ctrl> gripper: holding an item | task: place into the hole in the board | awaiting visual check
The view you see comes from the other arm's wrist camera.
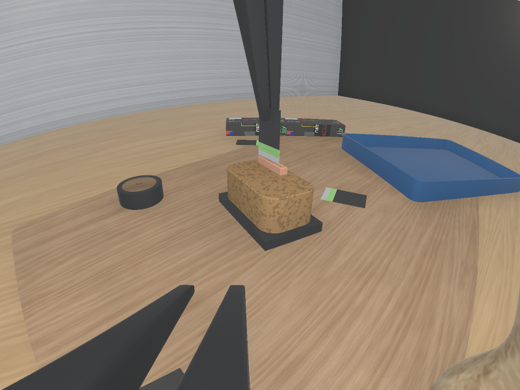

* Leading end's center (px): [268, 158]
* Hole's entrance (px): [272, 161]
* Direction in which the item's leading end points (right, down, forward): [-0.02, 0.90, 0.44]
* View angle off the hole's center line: 71 deg
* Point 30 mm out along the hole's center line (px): [273, 119]
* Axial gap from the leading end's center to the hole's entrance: 0.0002 m
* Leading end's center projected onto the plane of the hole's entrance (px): [268, 159]
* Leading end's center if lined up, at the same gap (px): [272, 160]
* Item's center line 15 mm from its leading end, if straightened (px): [268, 138]
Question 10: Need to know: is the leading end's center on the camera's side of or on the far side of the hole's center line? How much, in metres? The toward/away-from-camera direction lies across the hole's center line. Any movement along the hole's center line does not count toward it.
0.0044 m to the far side
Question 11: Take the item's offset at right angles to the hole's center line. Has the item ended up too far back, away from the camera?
Yes
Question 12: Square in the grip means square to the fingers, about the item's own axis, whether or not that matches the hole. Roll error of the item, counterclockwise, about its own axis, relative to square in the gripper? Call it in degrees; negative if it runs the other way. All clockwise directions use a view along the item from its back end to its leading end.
3
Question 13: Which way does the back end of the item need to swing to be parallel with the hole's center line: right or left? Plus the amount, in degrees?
0 deg
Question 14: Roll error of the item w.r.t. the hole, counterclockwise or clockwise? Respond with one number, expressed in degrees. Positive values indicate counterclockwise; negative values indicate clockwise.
3
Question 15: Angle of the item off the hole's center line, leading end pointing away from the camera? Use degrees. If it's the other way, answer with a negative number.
0
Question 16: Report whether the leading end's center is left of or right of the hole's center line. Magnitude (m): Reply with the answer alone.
0.0029 m left
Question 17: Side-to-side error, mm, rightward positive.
-2.9 mm
